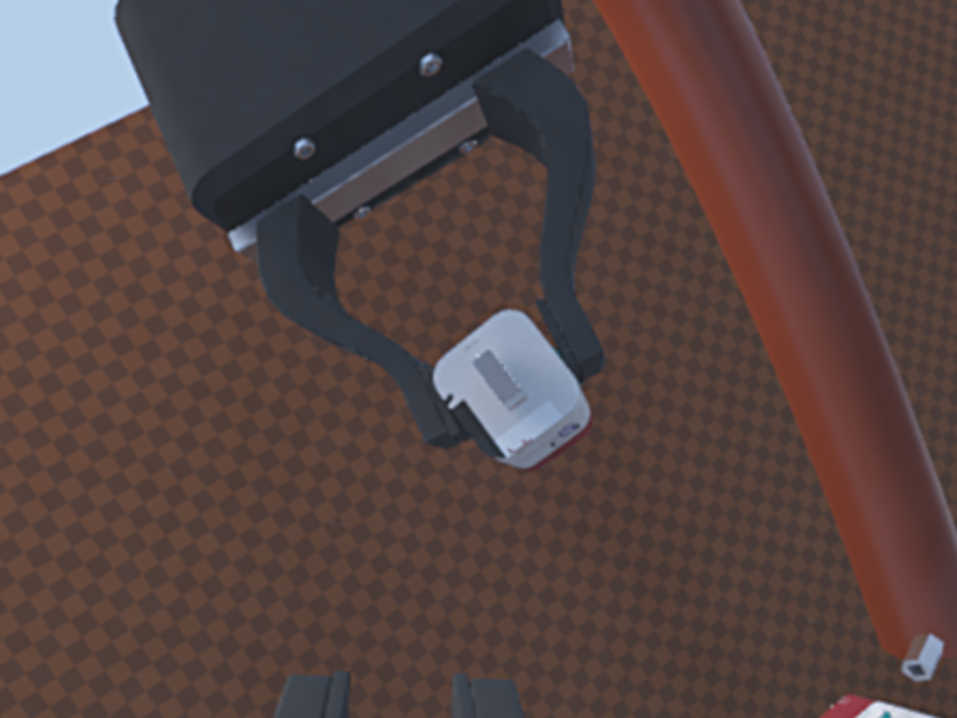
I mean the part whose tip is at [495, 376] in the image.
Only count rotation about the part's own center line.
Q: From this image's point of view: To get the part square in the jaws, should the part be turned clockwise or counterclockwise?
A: clockwise
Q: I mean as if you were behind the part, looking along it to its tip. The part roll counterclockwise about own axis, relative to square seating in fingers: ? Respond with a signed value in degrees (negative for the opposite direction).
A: -11
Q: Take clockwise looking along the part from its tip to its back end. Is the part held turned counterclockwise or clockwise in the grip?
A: counterclockwise
